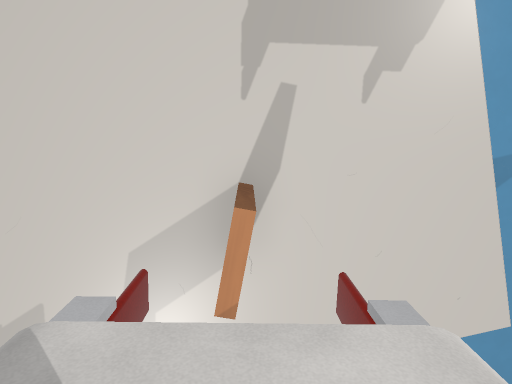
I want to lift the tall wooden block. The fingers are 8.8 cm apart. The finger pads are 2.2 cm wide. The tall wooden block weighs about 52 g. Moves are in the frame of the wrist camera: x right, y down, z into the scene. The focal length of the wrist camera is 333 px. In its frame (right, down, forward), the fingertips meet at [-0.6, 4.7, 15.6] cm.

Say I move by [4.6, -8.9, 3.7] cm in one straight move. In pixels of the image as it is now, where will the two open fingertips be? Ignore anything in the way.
[250, 117] and [400, 121]

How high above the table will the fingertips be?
8.9 cm

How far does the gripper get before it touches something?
All the way

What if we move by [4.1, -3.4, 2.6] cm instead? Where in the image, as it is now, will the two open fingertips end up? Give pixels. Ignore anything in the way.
[239, 213] and [399, 217]

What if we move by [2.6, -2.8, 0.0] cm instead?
[204, 229] and [392, 232]

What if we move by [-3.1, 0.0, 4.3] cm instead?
[120, 269] and [268, 271]

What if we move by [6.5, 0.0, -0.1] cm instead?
[289, 291] and [475, 293]

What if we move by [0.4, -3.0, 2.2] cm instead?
[170, 221] and [335, 225]

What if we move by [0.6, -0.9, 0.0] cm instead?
[161, 271] and [349, 274]

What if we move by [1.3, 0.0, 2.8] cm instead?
[188, 275] and [346, 277]

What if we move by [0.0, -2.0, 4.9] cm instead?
[174, 234] and [317, 237]
